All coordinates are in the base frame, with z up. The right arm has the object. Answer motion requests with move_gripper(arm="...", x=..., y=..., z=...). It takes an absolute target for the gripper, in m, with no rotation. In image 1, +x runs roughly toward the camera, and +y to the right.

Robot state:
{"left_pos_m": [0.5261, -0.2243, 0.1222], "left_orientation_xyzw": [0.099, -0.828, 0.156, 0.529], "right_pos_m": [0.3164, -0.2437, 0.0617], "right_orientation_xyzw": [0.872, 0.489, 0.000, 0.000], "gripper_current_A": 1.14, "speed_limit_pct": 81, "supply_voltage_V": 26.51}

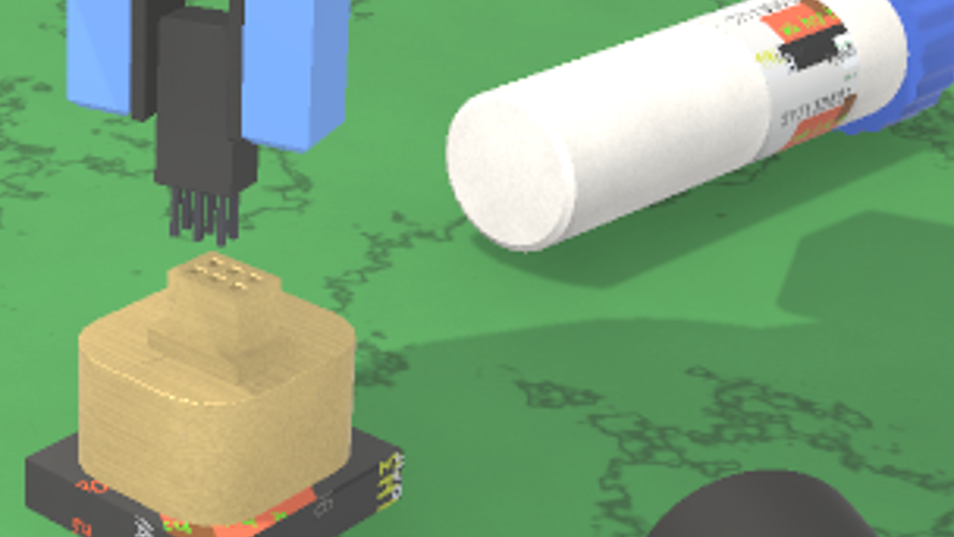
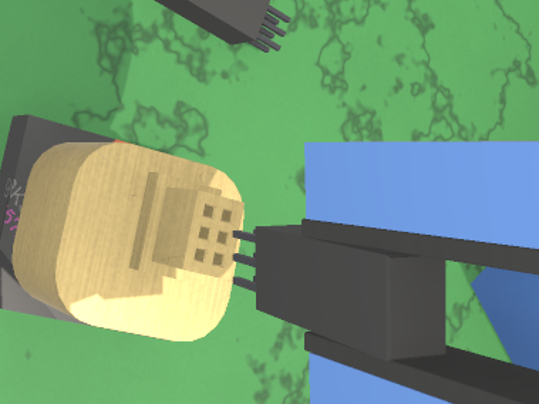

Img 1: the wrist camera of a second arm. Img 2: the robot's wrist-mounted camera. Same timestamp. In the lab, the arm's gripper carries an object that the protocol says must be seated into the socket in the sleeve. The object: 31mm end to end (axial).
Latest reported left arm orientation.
[0.099, -0.828, 0.156, 0.529]
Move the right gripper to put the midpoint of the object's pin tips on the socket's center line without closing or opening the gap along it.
move_gripper(arm="right", x=0.3165, y=-0.2408, z=0.0617)
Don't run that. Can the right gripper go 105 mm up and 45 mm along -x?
move_gripper(arm="right", x=0.2714, y=-0.2437, z=0.1667)
